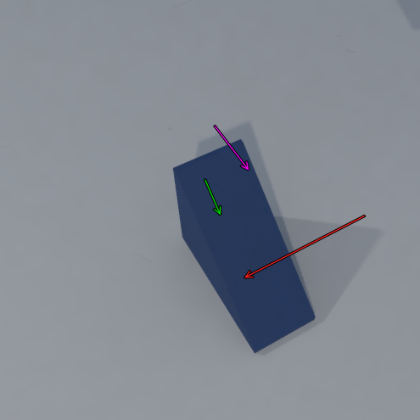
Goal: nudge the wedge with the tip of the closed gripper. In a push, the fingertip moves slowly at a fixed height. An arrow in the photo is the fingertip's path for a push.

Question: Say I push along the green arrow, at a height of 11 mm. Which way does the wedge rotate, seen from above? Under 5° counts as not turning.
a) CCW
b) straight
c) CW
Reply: b

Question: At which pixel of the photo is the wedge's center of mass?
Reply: [235, 240]

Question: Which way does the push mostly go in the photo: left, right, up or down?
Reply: down

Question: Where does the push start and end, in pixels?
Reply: From [205, 179] to [220, 213]
